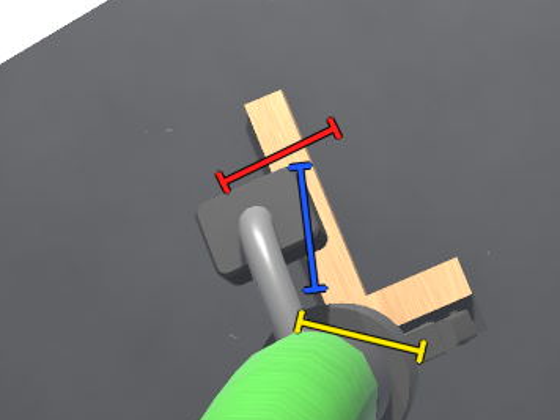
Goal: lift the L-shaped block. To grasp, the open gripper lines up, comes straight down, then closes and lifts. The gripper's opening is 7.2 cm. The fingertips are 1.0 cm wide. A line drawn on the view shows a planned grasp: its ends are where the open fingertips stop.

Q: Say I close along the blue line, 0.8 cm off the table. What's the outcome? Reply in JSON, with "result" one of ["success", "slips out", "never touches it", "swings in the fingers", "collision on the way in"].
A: {"result": "collision on the way in"}
